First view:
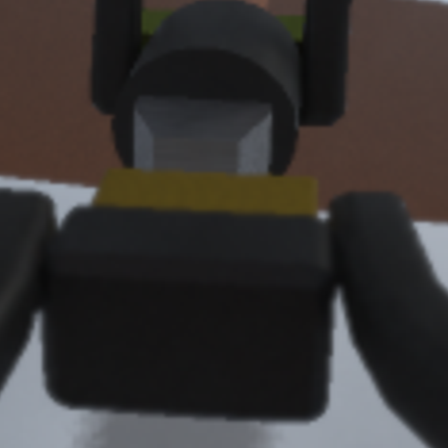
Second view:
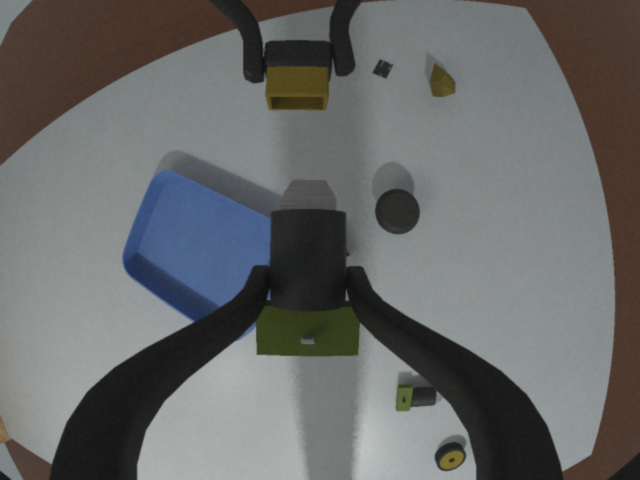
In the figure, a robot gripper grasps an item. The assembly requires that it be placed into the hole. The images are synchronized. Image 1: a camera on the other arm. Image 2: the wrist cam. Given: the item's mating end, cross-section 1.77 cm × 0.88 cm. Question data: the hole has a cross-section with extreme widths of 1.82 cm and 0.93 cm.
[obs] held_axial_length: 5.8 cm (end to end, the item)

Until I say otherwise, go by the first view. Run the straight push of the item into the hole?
Not yet. Shift the item 3.5 mm right and 4.2 mm to the near side. Then guide it straight in.

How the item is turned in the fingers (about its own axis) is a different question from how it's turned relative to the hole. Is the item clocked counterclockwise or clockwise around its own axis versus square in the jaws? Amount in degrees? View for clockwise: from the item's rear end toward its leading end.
0.0°
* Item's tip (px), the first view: x=195, y=159
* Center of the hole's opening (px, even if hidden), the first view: x=210, y=228
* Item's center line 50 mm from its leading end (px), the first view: x=226, y=53
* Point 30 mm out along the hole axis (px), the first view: x=232, y=129
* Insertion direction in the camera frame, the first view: [-0.10, 0.29, -0.95]
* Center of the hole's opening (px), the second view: x=297, y=103
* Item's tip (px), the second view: x=308, y=181
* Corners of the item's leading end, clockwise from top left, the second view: x=292, y=179, x=325, y=179, x=324, y=183, x=293, y=183
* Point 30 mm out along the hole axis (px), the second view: x=295, y=186
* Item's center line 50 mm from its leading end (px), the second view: x=307, y=330
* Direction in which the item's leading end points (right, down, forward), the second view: [0.01, -1.00, 0.01]
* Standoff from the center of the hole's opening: 27.6 mm
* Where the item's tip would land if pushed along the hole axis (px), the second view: x=309, y=107
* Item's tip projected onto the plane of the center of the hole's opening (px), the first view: x=167, y=255
